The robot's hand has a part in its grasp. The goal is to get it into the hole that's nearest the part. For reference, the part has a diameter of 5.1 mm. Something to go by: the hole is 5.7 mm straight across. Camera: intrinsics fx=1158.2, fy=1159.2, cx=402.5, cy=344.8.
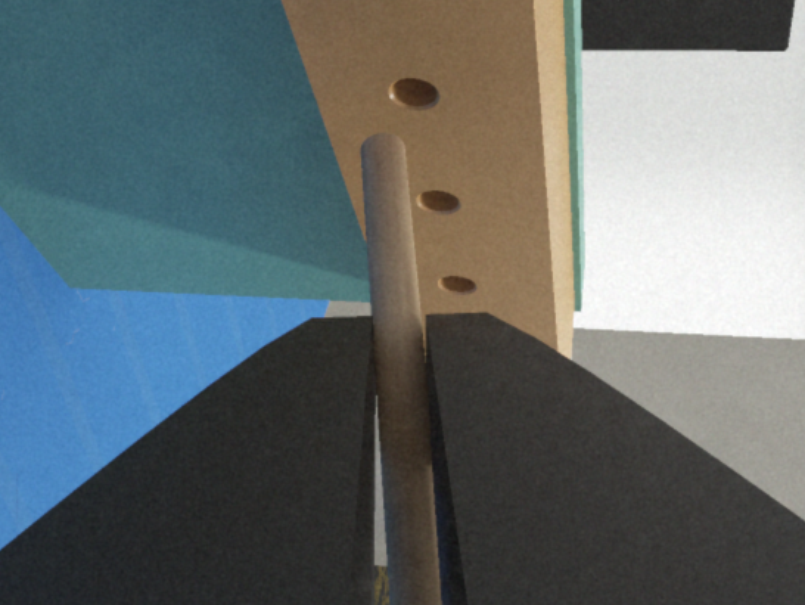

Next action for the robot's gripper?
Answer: Swing the part's rear end 10° to the left and 12° away from the viewer, pivoting on its tip. Shift the part 2.8 mm to the right and 4.5 mm away from the viewer. Then push it straight in.
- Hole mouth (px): [414, 94]
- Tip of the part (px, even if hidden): [382, 146]
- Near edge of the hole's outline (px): [416, 80]
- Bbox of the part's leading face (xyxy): [364, 133, 400, 159]
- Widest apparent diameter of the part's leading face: 36 px
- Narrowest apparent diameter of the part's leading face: 26 px
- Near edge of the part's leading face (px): [383, 133]
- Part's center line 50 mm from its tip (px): [414, 539]
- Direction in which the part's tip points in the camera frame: [-0.07, -0.81, 0.59]
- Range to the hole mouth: 14.6 cm
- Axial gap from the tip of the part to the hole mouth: 11.2 mm
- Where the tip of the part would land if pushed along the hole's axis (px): [395, 68]
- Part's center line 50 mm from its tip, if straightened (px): [312, 572]
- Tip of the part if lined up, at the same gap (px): [402, 171]
